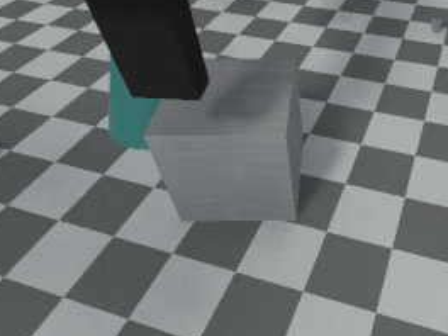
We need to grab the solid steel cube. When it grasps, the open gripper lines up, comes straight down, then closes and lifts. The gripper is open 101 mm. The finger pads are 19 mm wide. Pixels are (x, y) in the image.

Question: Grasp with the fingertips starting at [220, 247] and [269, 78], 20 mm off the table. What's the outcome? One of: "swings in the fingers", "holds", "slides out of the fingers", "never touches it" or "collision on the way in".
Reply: holds
